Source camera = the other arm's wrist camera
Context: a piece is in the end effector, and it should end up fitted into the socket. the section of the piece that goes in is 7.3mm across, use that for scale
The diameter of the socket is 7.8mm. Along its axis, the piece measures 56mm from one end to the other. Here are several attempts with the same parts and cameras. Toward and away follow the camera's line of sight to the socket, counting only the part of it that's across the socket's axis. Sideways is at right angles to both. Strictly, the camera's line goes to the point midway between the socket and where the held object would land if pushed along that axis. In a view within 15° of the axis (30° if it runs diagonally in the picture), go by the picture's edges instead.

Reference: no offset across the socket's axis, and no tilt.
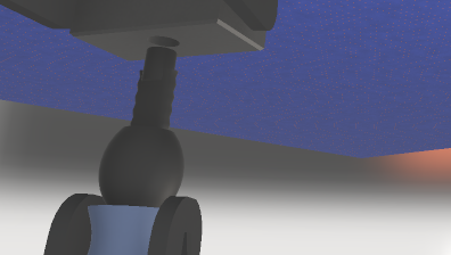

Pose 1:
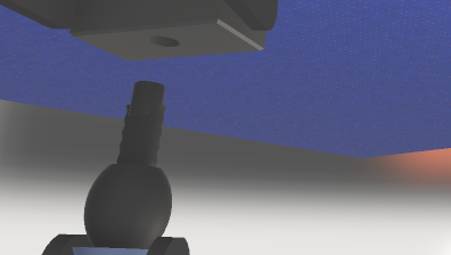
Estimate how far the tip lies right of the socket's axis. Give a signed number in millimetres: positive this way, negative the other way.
-2
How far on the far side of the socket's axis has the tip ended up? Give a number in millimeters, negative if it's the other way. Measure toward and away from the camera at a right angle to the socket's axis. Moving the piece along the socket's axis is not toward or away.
1
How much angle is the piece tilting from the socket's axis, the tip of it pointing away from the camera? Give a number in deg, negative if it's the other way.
0.0
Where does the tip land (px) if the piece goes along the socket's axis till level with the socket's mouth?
(157, 41)

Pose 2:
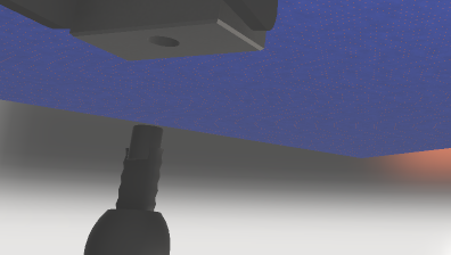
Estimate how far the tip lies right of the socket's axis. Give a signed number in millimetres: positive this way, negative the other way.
0
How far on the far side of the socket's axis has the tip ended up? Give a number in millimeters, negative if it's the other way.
6
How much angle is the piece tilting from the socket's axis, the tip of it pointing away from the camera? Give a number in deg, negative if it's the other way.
0.0
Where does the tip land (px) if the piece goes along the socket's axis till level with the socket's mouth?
(161, 48)

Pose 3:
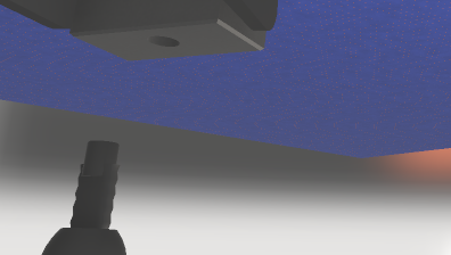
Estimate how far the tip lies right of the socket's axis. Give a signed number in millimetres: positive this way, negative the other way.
-10
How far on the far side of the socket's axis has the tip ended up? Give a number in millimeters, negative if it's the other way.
9
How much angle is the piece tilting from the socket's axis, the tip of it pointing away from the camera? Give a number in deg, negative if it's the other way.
-0.6
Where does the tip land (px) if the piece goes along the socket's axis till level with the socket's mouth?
(122, 45)

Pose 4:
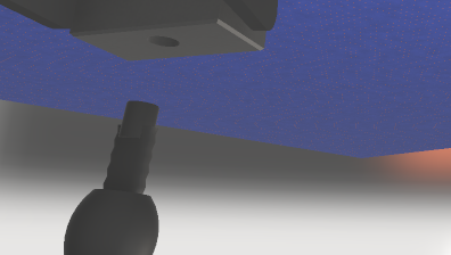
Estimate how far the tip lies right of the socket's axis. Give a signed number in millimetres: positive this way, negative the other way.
-2
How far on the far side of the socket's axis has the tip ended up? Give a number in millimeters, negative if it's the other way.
-6
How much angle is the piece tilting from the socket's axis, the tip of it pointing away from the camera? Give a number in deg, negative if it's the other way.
-1.6
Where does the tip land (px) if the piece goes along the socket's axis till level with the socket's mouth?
(155, 32)

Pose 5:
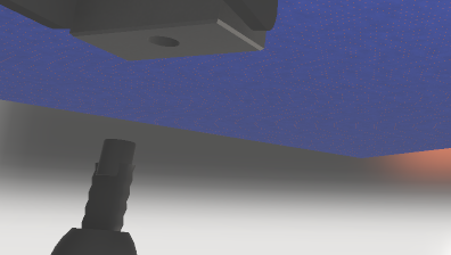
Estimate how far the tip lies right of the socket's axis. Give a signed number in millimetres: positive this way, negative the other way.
-6
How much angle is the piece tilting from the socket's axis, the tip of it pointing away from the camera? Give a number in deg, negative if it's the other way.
-1.1
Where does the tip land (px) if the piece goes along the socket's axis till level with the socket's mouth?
(138, 39)

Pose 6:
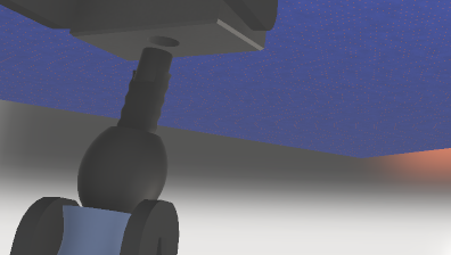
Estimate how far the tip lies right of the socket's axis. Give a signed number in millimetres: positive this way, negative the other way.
-1
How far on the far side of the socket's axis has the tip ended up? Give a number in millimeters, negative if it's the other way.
-3
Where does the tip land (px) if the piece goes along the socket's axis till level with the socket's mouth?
(160, 36)

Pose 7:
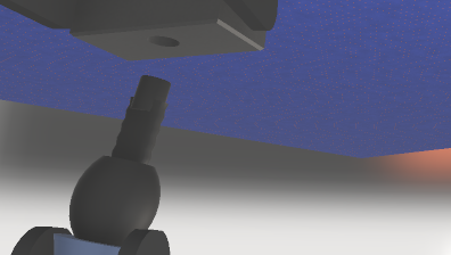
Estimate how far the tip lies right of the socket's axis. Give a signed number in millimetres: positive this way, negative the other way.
0
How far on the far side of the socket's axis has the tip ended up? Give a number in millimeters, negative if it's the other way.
-2
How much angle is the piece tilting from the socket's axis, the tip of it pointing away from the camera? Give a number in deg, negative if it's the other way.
-4.4
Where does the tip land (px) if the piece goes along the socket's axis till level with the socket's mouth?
(163, 39)
